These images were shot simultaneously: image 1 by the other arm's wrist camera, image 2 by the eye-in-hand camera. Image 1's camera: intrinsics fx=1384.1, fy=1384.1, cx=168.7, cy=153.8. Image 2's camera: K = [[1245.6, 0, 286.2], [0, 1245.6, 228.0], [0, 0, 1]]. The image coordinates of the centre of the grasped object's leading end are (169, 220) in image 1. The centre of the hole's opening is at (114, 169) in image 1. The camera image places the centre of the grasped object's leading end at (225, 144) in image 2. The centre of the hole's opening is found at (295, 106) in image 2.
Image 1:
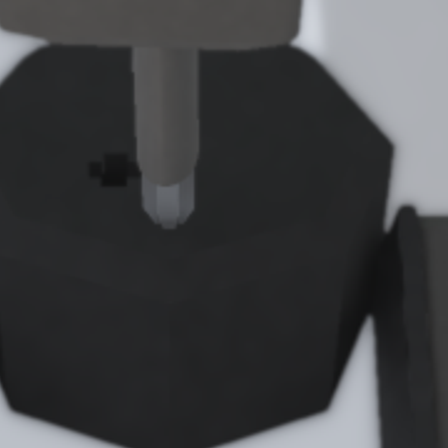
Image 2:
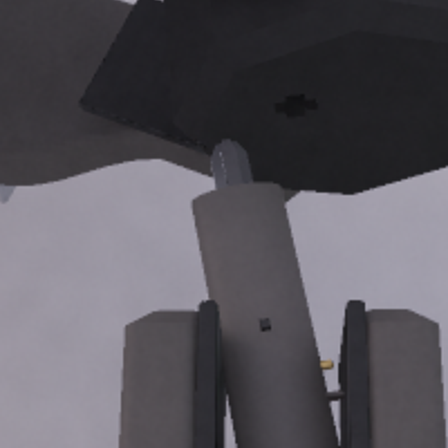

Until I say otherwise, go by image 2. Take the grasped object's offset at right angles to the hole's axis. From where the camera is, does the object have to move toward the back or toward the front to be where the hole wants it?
front
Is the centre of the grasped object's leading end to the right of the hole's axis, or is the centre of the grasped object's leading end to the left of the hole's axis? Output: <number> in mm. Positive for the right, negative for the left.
-7
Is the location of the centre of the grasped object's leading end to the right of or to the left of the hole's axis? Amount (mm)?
Left, 7 mm
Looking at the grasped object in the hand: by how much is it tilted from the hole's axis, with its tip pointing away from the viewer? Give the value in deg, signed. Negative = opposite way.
1
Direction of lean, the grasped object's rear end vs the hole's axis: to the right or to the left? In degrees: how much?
Right, 6°
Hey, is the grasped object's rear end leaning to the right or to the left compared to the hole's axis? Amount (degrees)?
Right, 6°
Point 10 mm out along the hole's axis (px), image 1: (110, 55)
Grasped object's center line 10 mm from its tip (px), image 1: (166, 93)
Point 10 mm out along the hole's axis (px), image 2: (306, 200)
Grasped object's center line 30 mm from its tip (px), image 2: (286, 439)
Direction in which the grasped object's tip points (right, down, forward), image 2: [-0.20, -0.87, 0.45]
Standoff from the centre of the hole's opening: 1 mm
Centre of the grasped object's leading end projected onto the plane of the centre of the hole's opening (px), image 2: (225, 135)
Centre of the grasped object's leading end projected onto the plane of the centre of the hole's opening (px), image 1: (169, 232)
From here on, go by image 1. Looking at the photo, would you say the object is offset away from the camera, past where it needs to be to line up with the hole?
No
